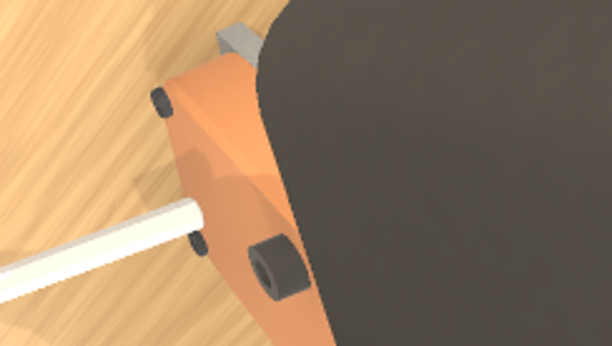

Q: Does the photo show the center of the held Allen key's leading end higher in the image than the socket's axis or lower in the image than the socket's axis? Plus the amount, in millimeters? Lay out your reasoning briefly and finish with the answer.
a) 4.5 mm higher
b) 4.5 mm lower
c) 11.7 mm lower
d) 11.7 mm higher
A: Tip at (197, 211), socket at (262, 273)
Gap along the axis ≈ 8.6 mm
Pushed straight in, it lands at (258, 186)
Its miss has a component of 82.6 px toward the top of the picture
Scale that way ≈ 7.04 px/mm
Offset = 82.6 / 7.04 = 11.7 mm
So: d
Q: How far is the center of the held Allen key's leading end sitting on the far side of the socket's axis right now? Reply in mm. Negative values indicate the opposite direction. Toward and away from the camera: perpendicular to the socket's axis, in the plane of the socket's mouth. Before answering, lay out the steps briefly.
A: Tip at (197, 211), socket at (262, 273)
Gap along the axis ≈ 8.6 mm
Pushed straight in, it lands at (258, 186)
Its miss has a component of 35.2 px nearer to the camera
Scale that way ≈ 1.84 px/mm
Offset = 35.2 / 1.84 = 19.1 mm
So: -19.1
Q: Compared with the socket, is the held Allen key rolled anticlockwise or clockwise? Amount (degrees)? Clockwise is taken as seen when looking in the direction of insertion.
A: Can't tell exactly from this view: probably between 1° clockwise and 33° anticlockwise. A closer look or another angle would help.
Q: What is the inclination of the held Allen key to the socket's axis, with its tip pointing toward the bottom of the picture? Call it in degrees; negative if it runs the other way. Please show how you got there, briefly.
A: Tip at (197, 211)
20 mm back along its center line: (59, 263)
If it were straight, that would be at (61, 268)
The difference has a component of 5.5 px toward the top of the picture
At about 7.21 px/mm, that's 5.5 / 7.21 = 0.8 mm
Its tail end leans asin(0.8 / 20) = 2° that way, so its tip points toward the bottom of the picture
So: 2
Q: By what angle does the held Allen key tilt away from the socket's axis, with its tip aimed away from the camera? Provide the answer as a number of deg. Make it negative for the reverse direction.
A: 2
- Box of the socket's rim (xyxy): [254, 258, 271, 289]
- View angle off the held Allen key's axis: 76°
